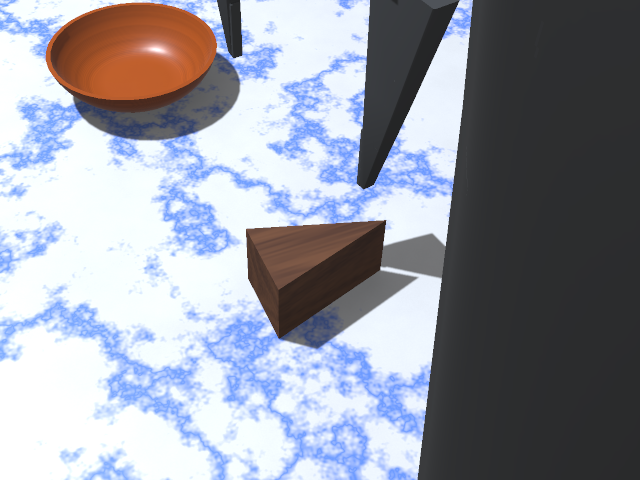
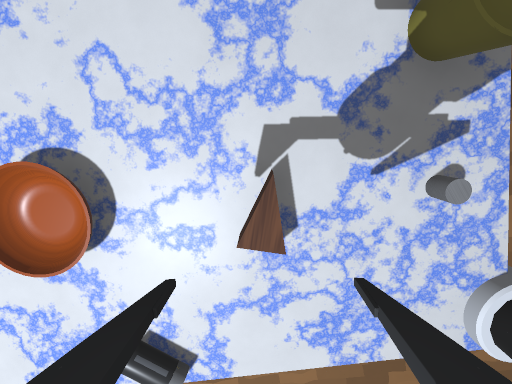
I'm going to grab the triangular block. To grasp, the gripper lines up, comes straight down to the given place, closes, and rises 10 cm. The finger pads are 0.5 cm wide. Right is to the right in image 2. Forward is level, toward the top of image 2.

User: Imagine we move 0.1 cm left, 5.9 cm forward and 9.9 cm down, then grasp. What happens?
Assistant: The fingers miss it, and close on air.

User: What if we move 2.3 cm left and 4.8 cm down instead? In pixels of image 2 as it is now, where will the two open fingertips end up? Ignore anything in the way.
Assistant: (165, 248) and (299, 247)

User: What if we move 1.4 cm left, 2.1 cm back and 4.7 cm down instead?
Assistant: (179, 275) and (311, 274)

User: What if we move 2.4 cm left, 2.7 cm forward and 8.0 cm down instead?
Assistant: (175, 203) and (294, 202)

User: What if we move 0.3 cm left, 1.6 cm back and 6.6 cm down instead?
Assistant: (199, 258) and (321, 257)

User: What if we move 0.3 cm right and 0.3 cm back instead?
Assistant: (181, 287) and (358, 286)

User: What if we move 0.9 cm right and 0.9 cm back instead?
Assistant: (192, 297) and (368, 296)

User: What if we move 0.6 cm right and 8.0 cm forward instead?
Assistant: (179, 138) and (375, 134)
